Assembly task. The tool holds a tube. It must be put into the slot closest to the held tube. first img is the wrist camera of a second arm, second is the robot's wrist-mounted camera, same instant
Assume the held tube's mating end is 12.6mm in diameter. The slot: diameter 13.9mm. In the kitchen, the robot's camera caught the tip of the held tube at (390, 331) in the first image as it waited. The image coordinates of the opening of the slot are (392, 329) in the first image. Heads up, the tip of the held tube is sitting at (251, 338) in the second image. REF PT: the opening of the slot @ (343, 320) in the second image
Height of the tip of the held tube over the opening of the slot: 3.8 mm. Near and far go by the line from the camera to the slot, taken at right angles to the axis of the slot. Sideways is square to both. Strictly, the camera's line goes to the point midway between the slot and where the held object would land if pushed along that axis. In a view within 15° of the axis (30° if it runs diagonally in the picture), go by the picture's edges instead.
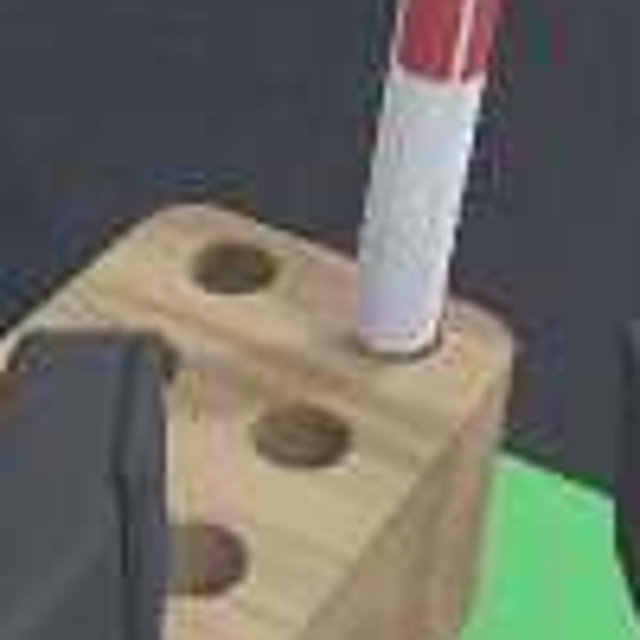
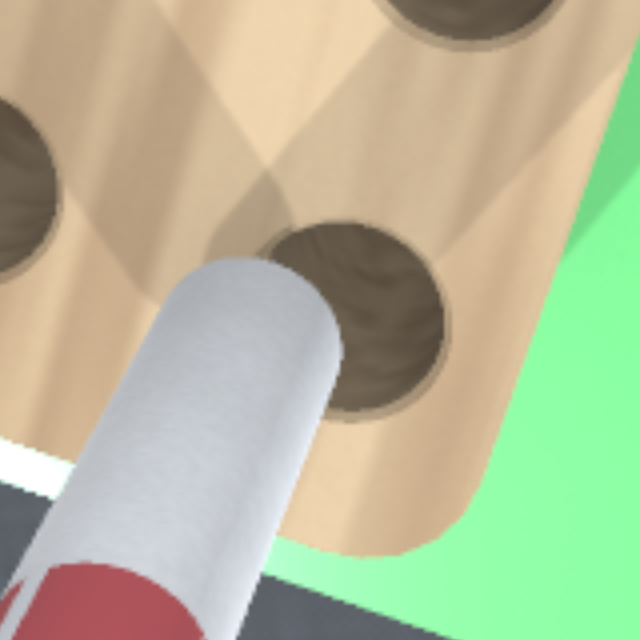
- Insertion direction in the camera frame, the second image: [0.12, -0.37, 0.92]
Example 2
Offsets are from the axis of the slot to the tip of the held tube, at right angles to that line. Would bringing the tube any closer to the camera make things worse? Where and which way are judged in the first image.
Yes
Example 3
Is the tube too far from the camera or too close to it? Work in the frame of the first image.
Too close to the camera, by 5.6 mm.
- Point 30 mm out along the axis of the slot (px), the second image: (252, 491)
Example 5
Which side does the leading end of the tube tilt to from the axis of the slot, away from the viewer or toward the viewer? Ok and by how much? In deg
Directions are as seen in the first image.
Toward, 1°
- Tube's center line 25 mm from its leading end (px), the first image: (416, 187)
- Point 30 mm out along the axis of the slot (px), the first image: (412, 159)
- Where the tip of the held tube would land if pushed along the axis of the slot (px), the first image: (388, 352)
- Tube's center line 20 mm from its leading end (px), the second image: (192, 465)
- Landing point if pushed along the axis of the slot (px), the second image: (262, 319)
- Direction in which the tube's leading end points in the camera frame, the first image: [-0.11, 0.87, 0.48]
